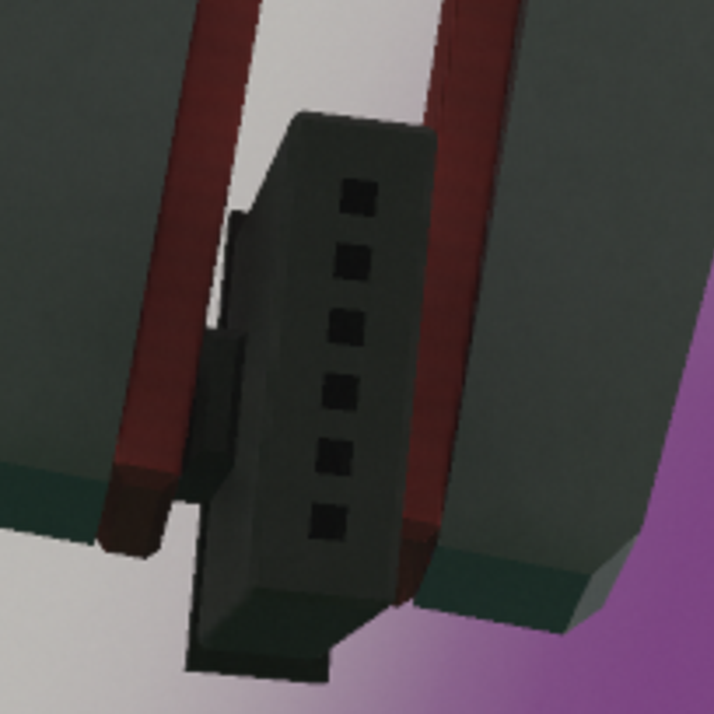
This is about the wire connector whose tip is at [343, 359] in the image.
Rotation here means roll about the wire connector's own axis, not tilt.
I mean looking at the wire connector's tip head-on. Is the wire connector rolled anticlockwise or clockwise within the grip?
anticlockwise

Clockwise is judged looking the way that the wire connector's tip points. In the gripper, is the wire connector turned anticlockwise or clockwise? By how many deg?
clockwise, 5 degrees

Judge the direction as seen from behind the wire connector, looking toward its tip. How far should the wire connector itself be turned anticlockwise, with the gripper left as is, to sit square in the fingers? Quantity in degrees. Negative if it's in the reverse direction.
5

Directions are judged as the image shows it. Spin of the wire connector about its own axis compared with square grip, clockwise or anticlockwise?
anticlockwise
